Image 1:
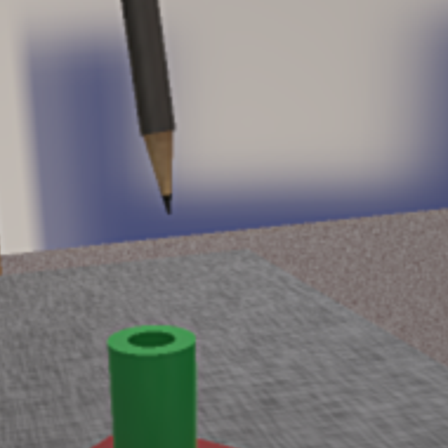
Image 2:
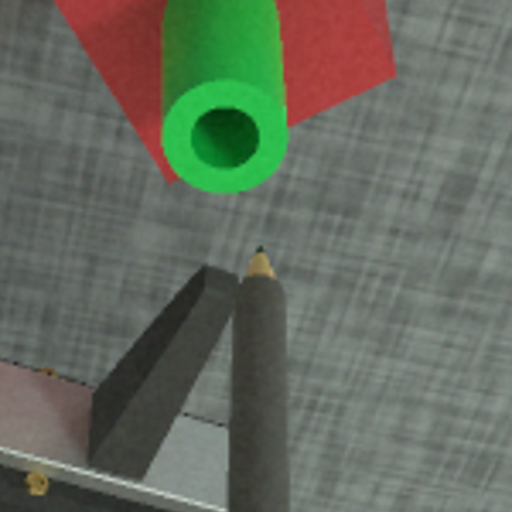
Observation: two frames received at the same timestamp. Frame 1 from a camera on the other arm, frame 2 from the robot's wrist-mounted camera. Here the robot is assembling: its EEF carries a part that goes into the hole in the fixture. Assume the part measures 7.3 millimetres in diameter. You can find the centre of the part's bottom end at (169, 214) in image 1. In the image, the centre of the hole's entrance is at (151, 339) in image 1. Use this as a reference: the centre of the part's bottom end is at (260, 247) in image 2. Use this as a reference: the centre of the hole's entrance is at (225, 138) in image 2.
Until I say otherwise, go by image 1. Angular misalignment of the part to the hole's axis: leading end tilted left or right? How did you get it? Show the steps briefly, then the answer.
Leading end at (169, 214)
30 mm back along its center line: (148, 61)
If it were straight, that would be at (165, 57)
The difference has a component of 17.9 px left
At about 5.13 px/mm, that's 17.9 / 5.13 = 3.5 mm
Its tail end leans asin(3.5 / 30) = 7° that way, so its leading end points right
Answer: right

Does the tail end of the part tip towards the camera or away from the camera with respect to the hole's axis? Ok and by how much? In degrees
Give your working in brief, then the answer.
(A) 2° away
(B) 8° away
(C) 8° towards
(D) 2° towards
If it were straight, the part would be seen about 79° from end-on
It's seen about 87° from end-on
Its tail end leans 87 - 79 = 8° away from the camera, so its leading end points towards the camera
Answer: B

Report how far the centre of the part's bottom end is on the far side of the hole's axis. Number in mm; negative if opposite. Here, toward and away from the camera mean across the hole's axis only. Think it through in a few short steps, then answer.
Image 1: leading end at (169, 214), hole at (151, 339)
Image 2: leading end at (260, 247), hole at (225, 138)
Let g be the gap along the axis, d the offset away from image 1's camera, and s the offset to the right in image 1
s ≈ 4.5 mm
In image 1 it looks 25.8 mm out along the axis: 0.94 g + 0.33 d = 25.8
In image 2 it looks 15.2 mm out along the axis: 0.53 g - 0.73 d + 0.43 s = 15.2
Solving: g = 27.0 mm, d = 1.4 mm
Answer: +1.4

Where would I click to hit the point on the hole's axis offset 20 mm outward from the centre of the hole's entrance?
(148, 249)

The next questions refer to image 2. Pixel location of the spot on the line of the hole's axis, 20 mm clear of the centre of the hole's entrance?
(227, 213)

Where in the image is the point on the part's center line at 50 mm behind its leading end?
(258, 426)

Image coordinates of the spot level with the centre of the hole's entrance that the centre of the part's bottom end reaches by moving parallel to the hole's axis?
(254, 144)

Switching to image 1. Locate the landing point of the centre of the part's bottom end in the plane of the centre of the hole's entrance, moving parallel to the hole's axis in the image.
(171, 336)
